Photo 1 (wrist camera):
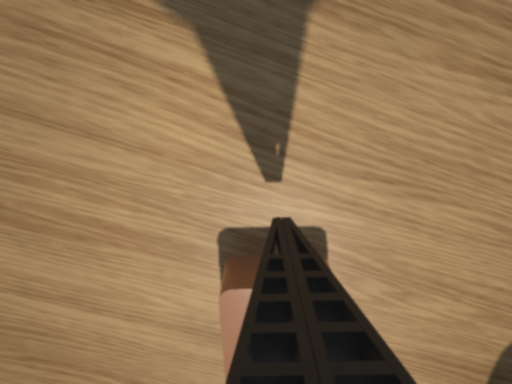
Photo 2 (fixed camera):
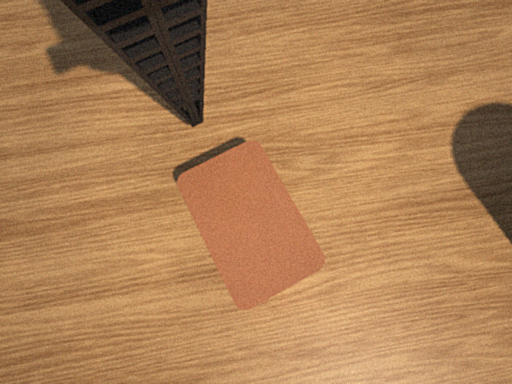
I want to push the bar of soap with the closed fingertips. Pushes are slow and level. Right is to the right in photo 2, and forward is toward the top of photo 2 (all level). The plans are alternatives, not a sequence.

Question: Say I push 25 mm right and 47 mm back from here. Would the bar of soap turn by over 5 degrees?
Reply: No.

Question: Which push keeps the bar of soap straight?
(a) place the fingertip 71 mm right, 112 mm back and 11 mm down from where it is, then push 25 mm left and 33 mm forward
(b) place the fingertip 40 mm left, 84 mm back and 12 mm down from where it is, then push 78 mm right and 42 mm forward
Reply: (a)

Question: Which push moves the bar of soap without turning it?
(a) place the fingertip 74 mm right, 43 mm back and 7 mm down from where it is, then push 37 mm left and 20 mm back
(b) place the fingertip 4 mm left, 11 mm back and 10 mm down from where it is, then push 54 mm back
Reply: (a)

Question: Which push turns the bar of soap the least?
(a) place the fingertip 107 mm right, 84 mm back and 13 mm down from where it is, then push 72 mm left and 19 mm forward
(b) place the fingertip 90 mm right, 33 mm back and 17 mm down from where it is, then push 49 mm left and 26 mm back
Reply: (b)

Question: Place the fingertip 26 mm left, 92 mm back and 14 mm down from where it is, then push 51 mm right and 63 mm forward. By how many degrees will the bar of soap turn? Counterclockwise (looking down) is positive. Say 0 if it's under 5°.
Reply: -40

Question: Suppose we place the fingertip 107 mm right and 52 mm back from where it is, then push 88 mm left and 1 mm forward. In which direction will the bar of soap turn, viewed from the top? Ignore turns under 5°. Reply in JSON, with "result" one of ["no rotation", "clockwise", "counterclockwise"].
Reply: {"result": "counterclockwise"}

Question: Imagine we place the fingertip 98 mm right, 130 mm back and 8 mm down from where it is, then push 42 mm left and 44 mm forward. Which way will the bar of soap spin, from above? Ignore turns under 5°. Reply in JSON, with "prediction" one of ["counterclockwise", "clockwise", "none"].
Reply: {"prediction": "none"}
